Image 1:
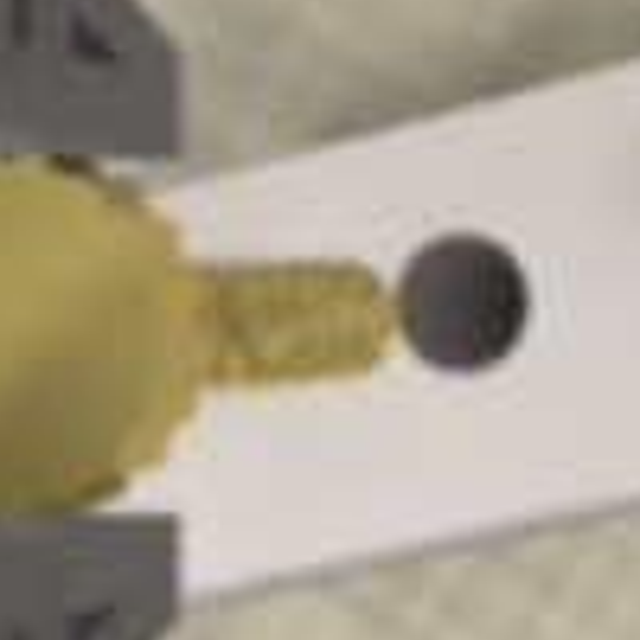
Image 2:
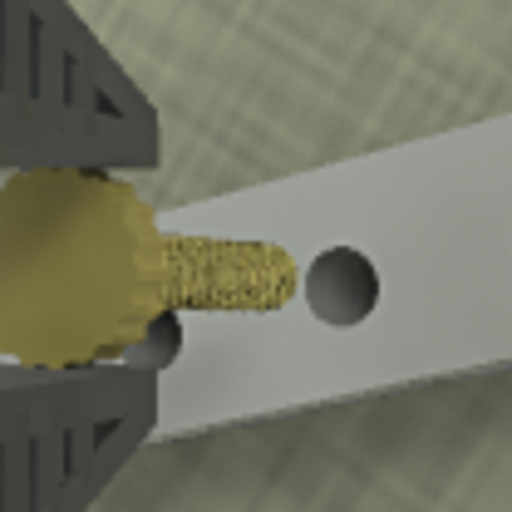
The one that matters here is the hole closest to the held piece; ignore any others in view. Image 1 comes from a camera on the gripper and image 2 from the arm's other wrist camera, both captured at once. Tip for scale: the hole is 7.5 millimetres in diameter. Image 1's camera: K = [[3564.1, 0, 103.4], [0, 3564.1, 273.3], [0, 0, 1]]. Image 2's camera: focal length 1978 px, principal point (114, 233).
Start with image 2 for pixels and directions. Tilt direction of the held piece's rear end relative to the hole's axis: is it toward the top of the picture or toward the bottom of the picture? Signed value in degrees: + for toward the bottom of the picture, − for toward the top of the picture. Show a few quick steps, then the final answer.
Leading end at (268, 277)
30 mm back along its center line: (90, 268)
If it were straight, that would be at (88, 278)
The difference has a component of 9.5 px toward the top of the picture
At about 13.92 px/mm, that's 9.5 / 13.92 = 0.7 mm
Its rear end leans asin(0.7 / 30) = 1° that way, so its leading end points toward the bottom of the picture
=> -1
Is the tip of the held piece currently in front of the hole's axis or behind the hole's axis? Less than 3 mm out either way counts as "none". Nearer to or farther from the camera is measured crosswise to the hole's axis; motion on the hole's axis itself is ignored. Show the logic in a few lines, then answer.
Image 2: leading end at (268, 277), hole at (341, 286)
Image 1: leading end at (342, 319), hole at (461, 303)
Let g be the gap along the axis, d the offset away from image 2's camera, and s the offset downward in image 2
s ≈ -0.9 mm
In image 2 it looks 6.1 mm out along the axis: 0.4 g + 0.92 d + 0.01 s = 6.1
In image 1 it looks 5.6 mm out along the axis: 0.34 g - 0.94 d + 0.04 s = 5.6
Solving: g = 15.9 mm, d = -0.3 mm
=> none
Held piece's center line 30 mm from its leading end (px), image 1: (61, 333)
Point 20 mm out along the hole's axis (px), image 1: (314, 299)
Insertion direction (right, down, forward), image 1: [0.43, 0.02, 0.90]
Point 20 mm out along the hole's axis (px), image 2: (245, 288)
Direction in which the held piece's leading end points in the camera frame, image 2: [0.49, 0.04, 0.87]
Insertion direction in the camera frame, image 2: [0.50, 0.02, 0.87]
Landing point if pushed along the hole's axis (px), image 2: (343, 276)
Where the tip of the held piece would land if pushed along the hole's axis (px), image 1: (457, 321)
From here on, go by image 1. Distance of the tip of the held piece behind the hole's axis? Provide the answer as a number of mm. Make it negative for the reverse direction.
0.2
